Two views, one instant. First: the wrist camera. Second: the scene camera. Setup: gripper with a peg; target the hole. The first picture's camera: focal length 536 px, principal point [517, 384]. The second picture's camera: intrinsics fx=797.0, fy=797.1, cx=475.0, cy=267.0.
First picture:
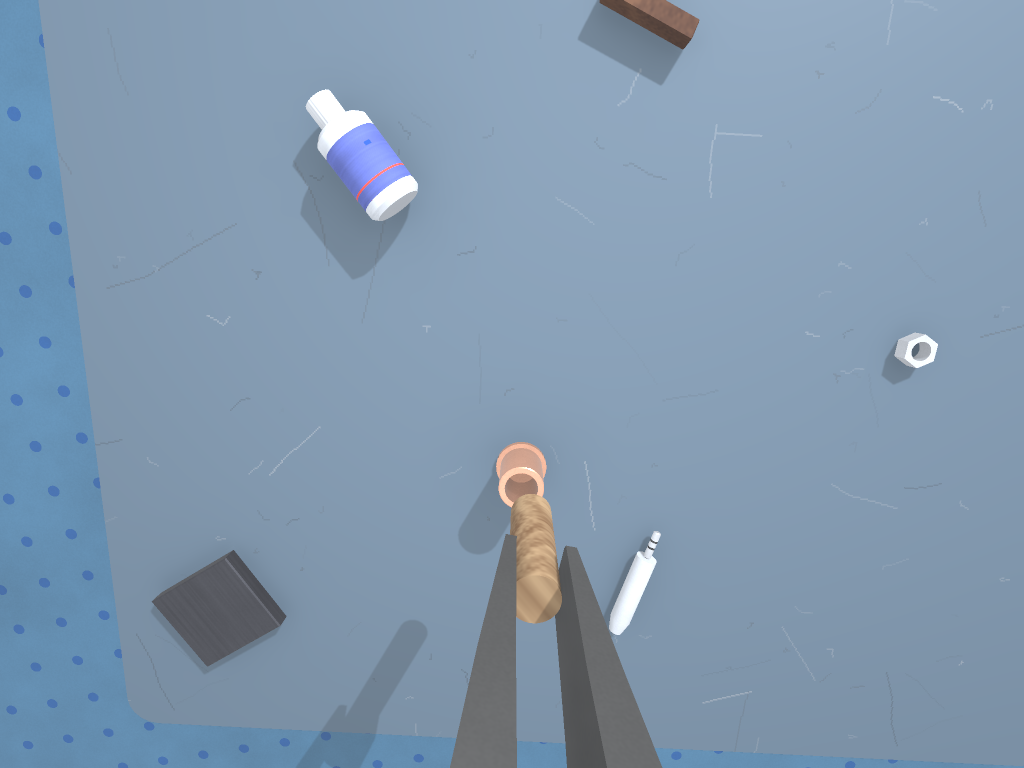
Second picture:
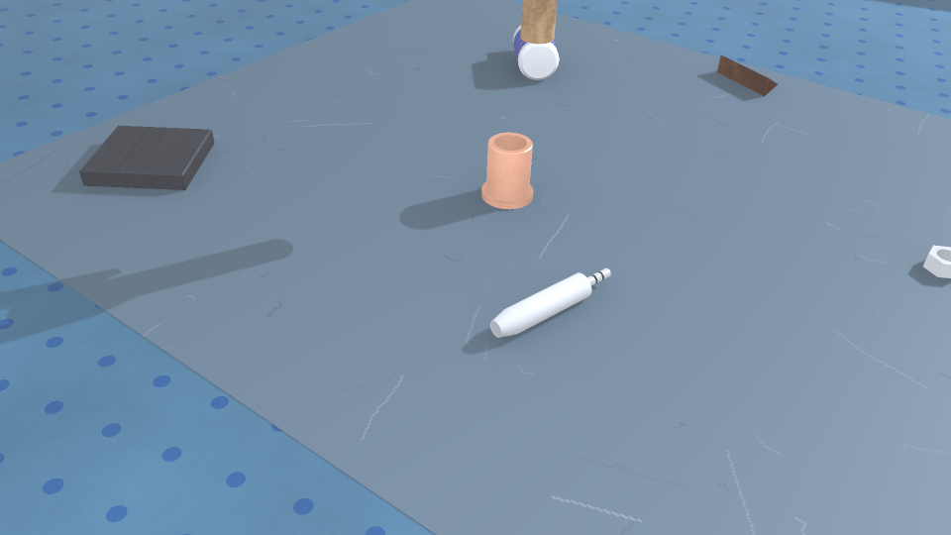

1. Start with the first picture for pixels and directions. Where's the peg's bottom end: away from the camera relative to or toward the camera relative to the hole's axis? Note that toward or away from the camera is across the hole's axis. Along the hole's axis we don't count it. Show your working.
The first picture: leading end at [531, 512], hole at [521, 488]
The second picture: leading end at [537, 37], hole at [510, 142]
Let g be the gap along the axis, d the offset away from the first picture's camera, and s the offset to the right in the first picture
s ≈ 3.4 mm
In the first picture it looks 7.8 mm out along the axis: 0.41 g + 0.91 d - 0.02 s = 7.8
In the second picture it looks 42.3 mm out along the axis: 0.88 g - 0.42 d - 0.22 s = 42.3
Solving: g = 43.7 mm, d = -11.0 mm
Answer: toward
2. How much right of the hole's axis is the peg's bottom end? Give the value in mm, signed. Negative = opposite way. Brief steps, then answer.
Leading end at [531, 512], hole at [521, 488]
Gap along the axis ≈ 43.7 mm
Pushed straight in, it lands at [528, 464]
Its miss has a component of 8.2 px right
Scale that way ≈ 2.4 px/mm
Offset = 8.2 / 2.4 = 3.4 mm
Answer: +3.4
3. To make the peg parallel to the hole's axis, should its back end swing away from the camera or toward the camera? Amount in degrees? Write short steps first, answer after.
If it were straight, the peg would be seen about 26° from end-on
It's seen about 26° from end-on
Its back end leans 26 - 26 = 0°
Answer: 0 deg
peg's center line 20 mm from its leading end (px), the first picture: [532, 543]
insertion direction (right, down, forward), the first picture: [0.00, -0.22, 0.97]
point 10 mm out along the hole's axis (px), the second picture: [511, 121]
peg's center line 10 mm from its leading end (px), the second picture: [539, 13]
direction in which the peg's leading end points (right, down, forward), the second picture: [-0.03, 0.80, 0.60]
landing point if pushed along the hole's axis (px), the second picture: [529, 134]
